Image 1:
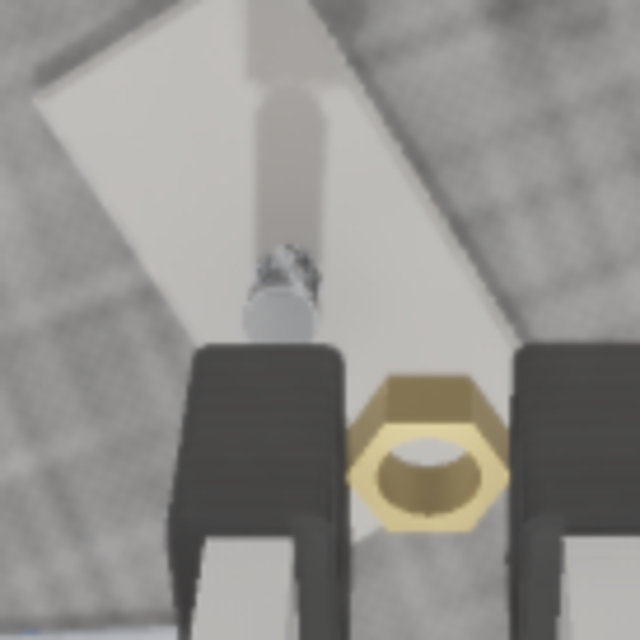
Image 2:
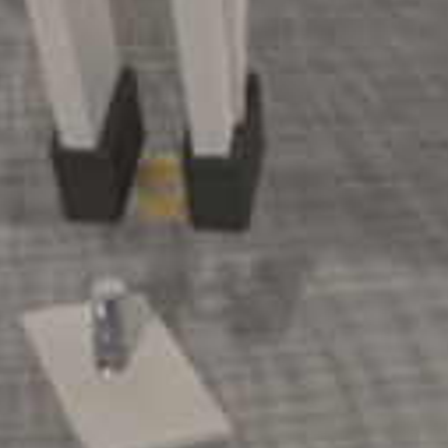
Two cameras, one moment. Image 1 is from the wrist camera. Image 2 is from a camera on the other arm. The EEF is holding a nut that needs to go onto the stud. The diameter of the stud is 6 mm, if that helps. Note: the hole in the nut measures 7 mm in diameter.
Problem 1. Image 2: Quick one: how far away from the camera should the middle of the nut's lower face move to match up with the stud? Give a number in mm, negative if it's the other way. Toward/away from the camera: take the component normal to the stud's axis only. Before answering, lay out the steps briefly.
Image 2: leading end at [169, 197], stud at [109, 286]
Image 1: leading end at [428, 427], stud at [280, 323]
Let g be the gap along the axis, d the offset away from image 2's camera, and s the offset to the right in image 2
s ≈ 10.0 mm
In image 2 it looks 14.1 mm out along the axis: 0.88 g + 0.48 d - 0.01 s = 14.1
In image 1 it looks 5.1 mm out along the axis: 0.25 g - 0.88 d - 0.41 s = 5.1
Solving: g = 18.9 mm, d = -5.1 mm
Answer: 5.1
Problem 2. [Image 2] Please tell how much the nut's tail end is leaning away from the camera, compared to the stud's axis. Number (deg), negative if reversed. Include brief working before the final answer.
If it were straight, the nut would be seen about 65° from end-on
It's seen about 42° from end-on
Its tail end leans 65 - 42 = 23° nearer to the camera, so its leading end points further from the camera
Answer: -23
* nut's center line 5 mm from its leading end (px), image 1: [428, 477]
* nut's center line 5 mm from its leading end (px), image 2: [166, 177]
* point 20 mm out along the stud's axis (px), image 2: [109, 179]
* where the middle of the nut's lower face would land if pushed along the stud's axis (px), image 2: [168, 299]
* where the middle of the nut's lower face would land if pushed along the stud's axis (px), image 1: [420, 354]
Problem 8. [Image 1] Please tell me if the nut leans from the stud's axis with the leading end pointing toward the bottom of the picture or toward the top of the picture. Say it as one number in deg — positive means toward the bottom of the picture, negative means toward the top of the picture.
-24
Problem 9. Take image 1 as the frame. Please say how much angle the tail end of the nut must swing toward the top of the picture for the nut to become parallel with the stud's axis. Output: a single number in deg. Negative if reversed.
24
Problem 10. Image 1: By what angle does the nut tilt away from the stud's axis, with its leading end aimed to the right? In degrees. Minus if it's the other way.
2
